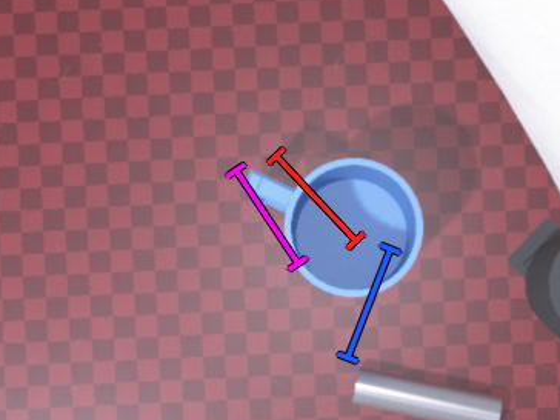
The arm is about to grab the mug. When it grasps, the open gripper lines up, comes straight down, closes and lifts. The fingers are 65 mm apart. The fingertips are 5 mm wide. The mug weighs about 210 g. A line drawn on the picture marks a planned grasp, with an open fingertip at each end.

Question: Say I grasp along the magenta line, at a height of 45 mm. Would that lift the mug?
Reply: No
